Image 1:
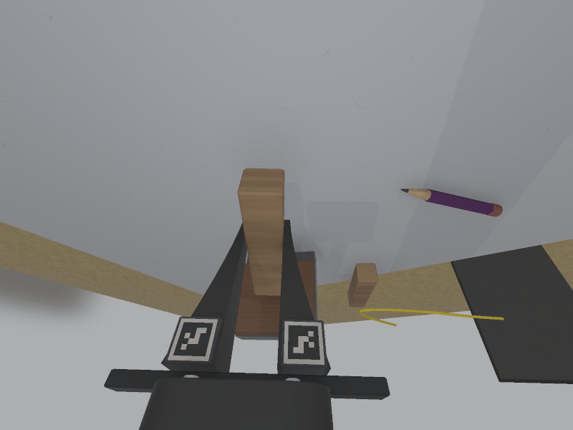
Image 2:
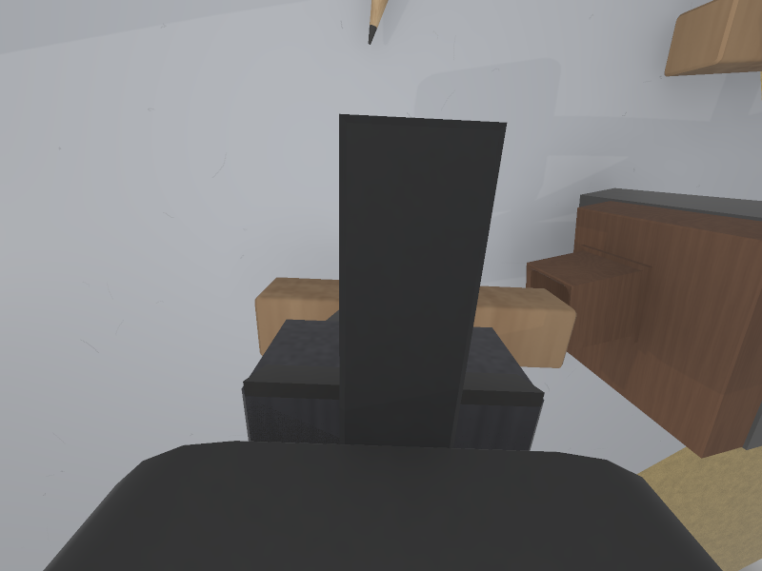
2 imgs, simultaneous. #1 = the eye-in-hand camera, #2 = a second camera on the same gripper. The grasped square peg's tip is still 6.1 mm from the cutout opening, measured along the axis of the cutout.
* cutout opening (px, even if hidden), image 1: [274, 270]
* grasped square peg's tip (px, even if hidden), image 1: [269, 283]
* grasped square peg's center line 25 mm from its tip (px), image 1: [268, 266]
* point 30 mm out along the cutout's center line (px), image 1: [265, 255]
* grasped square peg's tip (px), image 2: [553, 326]
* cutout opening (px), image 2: [545, 304]
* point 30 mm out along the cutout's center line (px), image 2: [476, 319]
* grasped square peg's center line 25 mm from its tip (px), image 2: [487, 323]
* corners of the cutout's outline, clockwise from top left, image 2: [528, 268], [567, 289], [562, 343], [527, 316]
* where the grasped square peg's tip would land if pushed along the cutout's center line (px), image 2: [568, 323]
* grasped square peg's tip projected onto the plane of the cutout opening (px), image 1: [271, 285]
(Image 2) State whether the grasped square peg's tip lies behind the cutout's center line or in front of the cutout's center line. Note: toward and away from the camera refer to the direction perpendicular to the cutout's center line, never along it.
in front
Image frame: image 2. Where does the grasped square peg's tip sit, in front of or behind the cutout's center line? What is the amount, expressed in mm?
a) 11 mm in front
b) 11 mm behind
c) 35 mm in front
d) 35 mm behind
a
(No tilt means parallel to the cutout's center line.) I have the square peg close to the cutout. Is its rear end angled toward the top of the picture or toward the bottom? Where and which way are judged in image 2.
Top
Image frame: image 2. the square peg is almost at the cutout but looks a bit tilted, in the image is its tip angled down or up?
its tip is angled down.
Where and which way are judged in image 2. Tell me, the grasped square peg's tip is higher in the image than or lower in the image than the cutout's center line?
lower
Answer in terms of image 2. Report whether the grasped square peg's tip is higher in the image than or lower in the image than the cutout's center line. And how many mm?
9 mm lower
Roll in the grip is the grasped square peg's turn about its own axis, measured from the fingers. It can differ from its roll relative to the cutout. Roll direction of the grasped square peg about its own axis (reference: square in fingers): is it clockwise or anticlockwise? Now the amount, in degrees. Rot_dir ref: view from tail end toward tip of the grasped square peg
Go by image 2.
0°
